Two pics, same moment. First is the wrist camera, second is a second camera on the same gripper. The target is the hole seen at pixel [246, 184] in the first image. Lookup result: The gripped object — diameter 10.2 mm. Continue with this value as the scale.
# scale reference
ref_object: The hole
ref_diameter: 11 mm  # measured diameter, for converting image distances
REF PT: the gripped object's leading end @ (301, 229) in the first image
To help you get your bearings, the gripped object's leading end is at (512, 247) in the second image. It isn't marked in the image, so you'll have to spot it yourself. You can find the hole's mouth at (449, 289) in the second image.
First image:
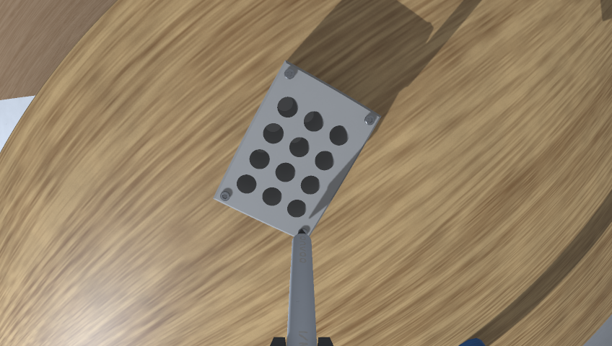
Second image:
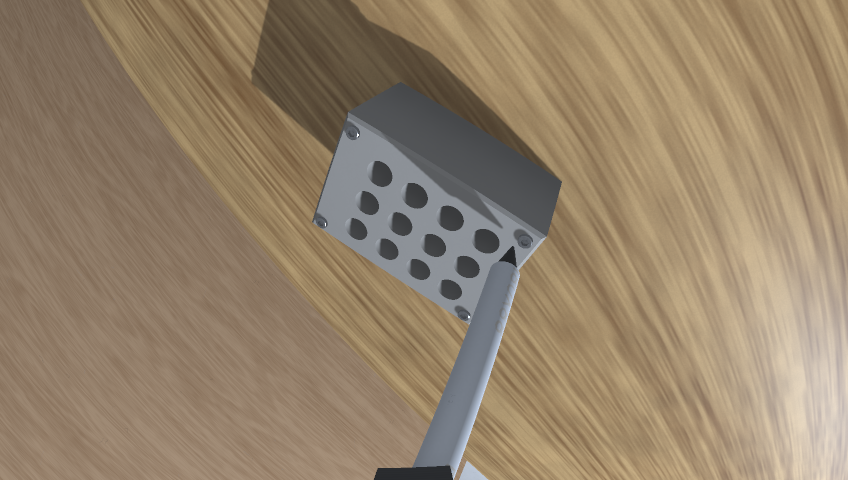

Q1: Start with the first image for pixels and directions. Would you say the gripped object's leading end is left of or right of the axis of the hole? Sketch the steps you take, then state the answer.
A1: Leading end at (301, 229), hole at (246, 184)
Gap along the axis ≈ 4.1 mm
Pushed straight in, it lands at (301, 226)
Its miss has a component of 53.2 px right
Scale that way ≈ 1.78 px/mm
Offset = 53.2 / 1.78 = 29.9 mm
=> Right
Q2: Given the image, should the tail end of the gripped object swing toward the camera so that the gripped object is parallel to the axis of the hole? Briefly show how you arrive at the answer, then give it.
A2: If it were straight, the gripped object would be seen about 27° from end-on
It's seen about 28° from end-on
Its tail end leans 28 - 27 = 1° away from the camera, so its leading end points toward the camera
=> Yes
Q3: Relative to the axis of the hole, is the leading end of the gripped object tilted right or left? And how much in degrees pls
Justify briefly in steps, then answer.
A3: Leading end at (301, 229)
50 mm back along its center line: (301, 284)
If it were straight, that would be at (312, 280)
The difference has a component of 11.1 px left
At about 2.34 px/mm, that's 11.1 / 2.34 = 4.7 mm
Its tail end leans asin(4.7 / 50) = 5° that way, so its leading end points right
=> Right, 5 degrees
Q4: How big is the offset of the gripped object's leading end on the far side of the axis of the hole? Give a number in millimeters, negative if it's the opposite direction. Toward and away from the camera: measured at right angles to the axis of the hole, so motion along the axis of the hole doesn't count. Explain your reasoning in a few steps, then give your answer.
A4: The first image: leading end at (301, 229), hole at (246, 184)
The second image: leading end at (512, 247), hole at (449, 289)
Let g be the gap along the axis, d the offset away from the first image's camera, and s the offset to the right in the first image
s ≈ 29.8 mm
In the first image it looks 18.0 mm out along the axis: 0.32 g + 0.91 d - 0.26 s = 18.0
In the second image it looks -24.0 mm out along the axis: 0.71 g - 0.28 d - 0.65 s = -24.0
Solving: g = 4.1 mm, d = 26.9 mm
=> 26.9
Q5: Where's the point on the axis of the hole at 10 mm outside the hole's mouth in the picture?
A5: (245, 190)
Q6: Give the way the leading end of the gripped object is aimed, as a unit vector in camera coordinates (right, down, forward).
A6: [0.00, -0.30, 0.95]
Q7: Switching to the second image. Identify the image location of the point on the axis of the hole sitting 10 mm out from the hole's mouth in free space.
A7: (441, 305)
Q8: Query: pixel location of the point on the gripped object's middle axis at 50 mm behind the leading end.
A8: (475, 360)
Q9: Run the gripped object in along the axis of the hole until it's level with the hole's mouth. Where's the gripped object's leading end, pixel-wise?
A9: (515, 240)
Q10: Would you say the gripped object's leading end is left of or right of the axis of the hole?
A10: Right
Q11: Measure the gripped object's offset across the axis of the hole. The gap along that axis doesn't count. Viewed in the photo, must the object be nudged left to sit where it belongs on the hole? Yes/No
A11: Yes
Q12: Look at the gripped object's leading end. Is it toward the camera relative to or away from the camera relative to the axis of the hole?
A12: Toward
